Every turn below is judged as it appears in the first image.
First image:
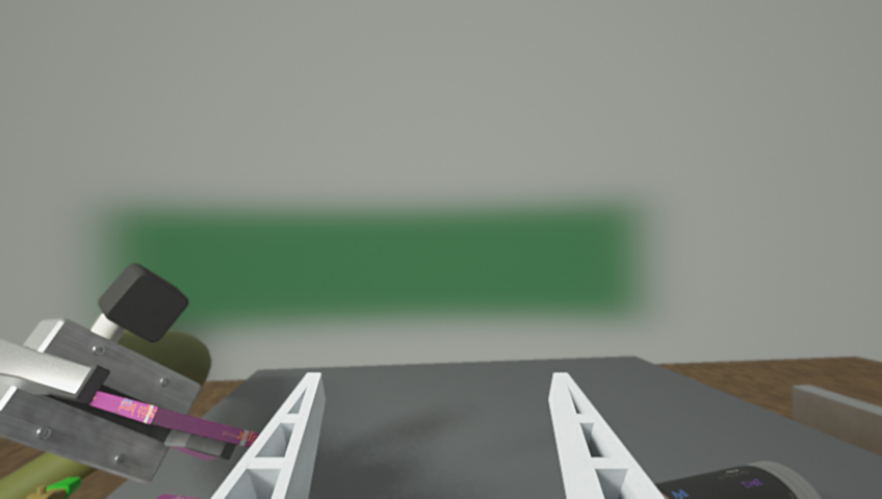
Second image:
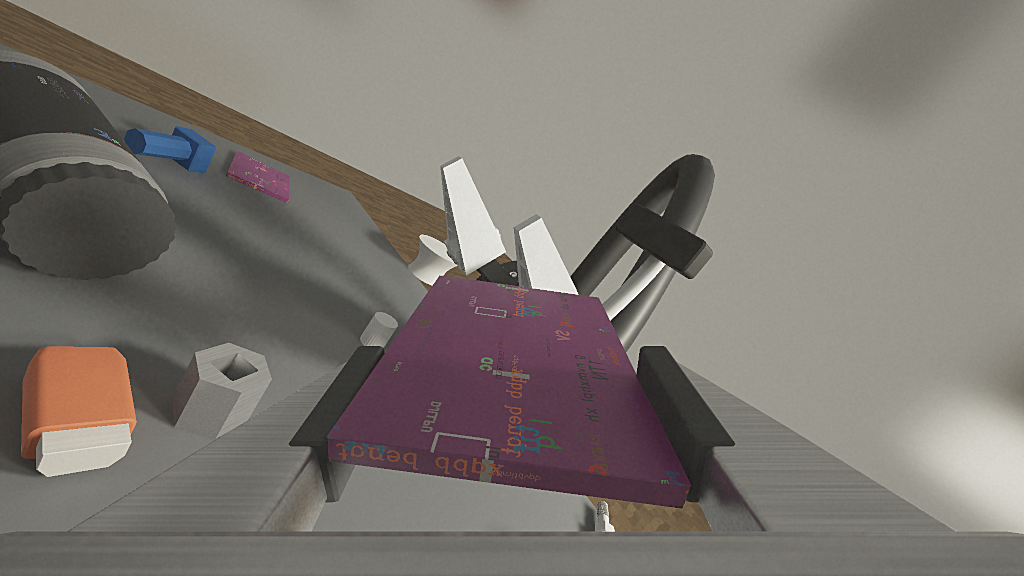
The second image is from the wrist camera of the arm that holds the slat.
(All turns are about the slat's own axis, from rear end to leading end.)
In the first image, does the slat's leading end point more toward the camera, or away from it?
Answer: toward

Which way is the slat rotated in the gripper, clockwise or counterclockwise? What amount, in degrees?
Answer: 8° counterclockwise

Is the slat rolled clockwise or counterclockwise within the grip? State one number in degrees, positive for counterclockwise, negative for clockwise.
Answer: 8
